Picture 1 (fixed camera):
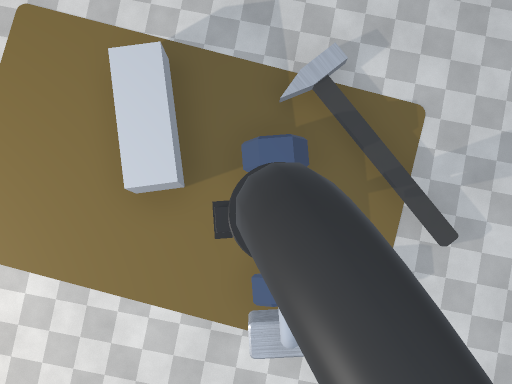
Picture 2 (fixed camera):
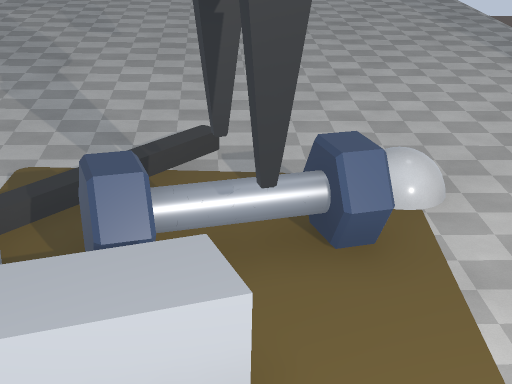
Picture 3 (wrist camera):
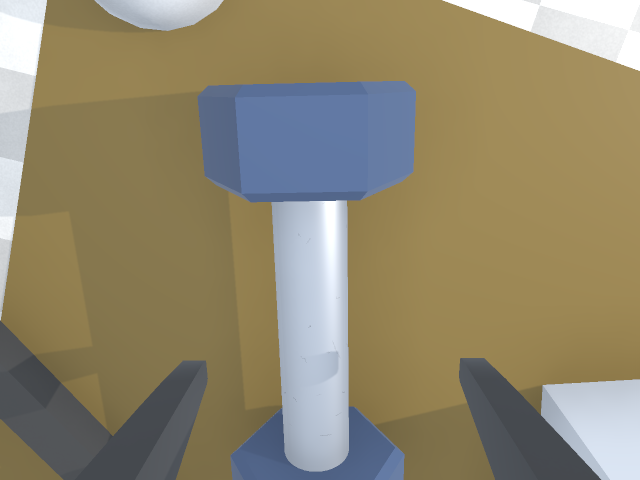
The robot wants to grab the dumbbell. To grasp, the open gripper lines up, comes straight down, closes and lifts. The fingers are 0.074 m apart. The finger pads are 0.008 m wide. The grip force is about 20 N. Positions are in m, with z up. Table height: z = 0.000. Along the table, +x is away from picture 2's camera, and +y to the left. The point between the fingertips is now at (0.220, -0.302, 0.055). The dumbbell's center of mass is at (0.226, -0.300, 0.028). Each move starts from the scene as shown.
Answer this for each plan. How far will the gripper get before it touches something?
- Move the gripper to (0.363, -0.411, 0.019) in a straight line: About 0.057 m
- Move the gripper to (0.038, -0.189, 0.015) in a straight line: About 0.060 m
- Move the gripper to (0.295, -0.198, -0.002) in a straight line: About 0.046 m
